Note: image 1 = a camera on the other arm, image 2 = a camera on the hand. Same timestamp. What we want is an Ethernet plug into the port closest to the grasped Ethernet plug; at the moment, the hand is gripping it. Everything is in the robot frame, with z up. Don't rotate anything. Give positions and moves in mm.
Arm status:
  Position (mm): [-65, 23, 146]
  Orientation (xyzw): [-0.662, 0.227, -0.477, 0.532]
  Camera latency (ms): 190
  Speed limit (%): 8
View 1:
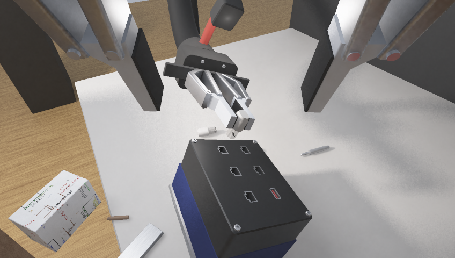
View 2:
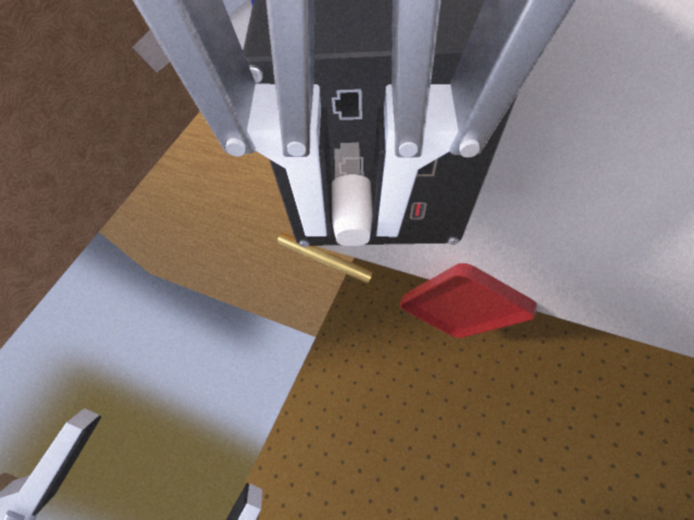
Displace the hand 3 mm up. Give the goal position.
[-65, 23, 149]
